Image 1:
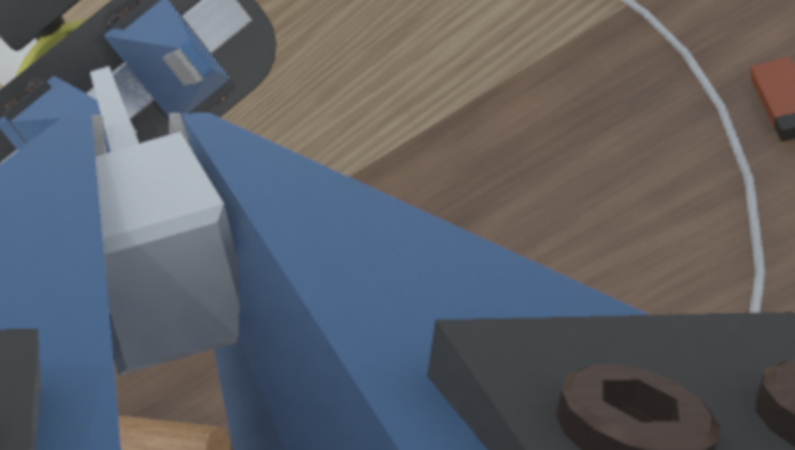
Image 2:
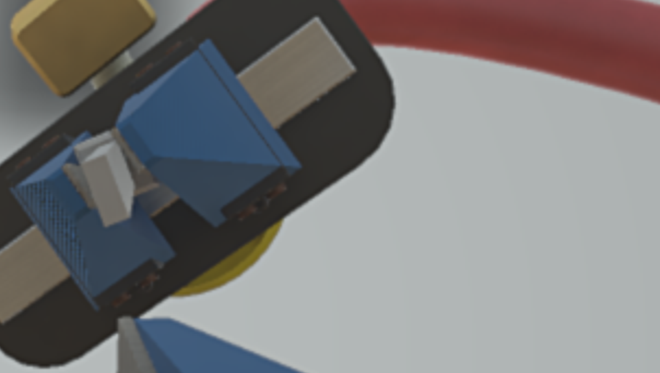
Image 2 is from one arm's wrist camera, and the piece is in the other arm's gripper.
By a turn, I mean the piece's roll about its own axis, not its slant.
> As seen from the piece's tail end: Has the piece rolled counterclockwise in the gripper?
Yes
